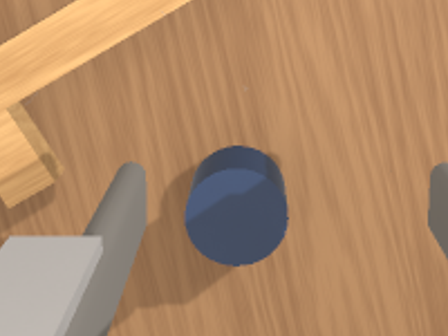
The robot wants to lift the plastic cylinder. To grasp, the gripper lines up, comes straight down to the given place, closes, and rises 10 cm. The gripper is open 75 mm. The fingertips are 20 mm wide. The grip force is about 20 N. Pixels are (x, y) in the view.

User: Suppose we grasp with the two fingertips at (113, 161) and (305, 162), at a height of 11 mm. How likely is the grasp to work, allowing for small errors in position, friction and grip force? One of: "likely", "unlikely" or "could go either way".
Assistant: could go either way
